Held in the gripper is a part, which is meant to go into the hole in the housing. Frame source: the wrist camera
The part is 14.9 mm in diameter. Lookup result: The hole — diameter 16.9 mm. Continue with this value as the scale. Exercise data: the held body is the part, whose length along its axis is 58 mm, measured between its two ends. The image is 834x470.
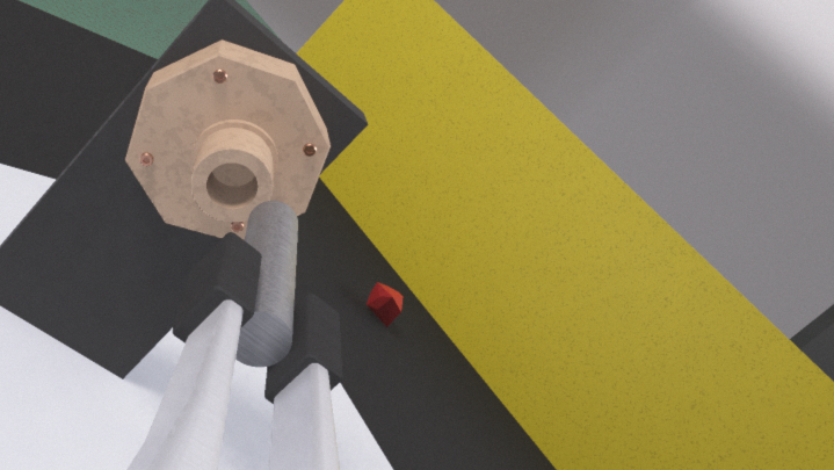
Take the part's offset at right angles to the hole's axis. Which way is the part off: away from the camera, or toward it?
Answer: toward
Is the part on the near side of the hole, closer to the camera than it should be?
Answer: Yes
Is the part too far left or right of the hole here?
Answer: right
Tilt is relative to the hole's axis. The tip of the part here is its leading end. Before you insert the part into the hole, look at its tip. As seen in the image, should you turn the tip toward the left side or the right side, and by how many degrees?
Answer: The left side, 4 degrees
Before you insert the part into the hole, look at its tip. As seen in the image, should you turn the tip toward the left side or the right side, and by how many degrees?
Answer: The left side, 4 degrees
